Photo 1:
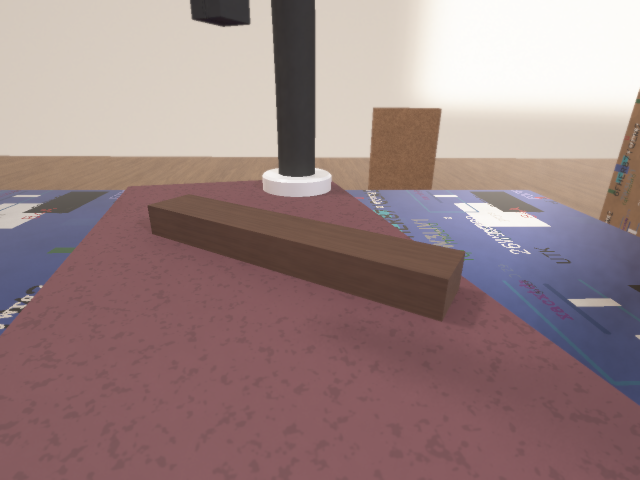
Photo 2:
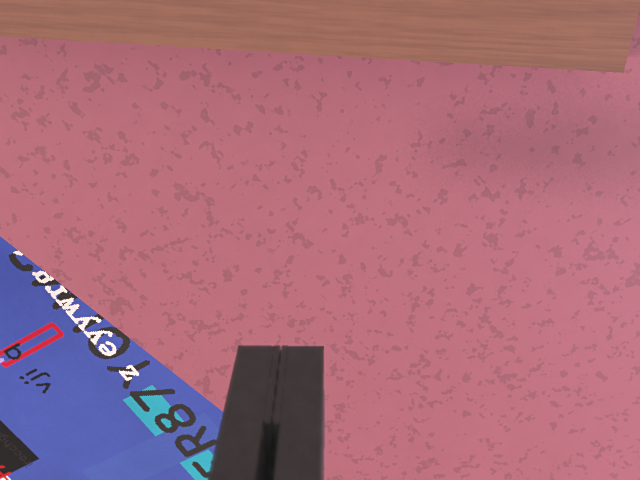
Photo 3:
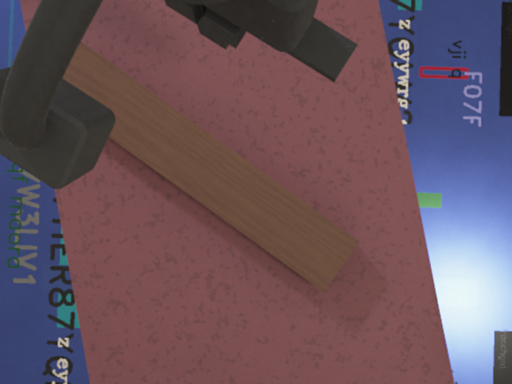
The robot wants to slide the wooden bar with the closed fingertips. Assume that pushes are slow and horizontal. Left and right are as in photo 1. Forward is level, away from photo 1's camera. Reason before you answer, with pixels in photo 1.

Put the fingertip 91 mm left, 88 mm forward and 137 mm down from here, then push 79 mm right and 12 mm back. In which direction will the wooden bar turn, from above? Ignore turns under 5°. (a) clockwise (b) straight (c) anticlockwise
Center of mass: [282, 241]
Path: [151, 234] to [245, 241]
Looking along the push, its line passes 4 mm left of the center of mass.
The fingertip meets that side 68° from head-on, so it slides along it, and the force ends up left of the center of mass.
That turns it clockwise.
Answer: a
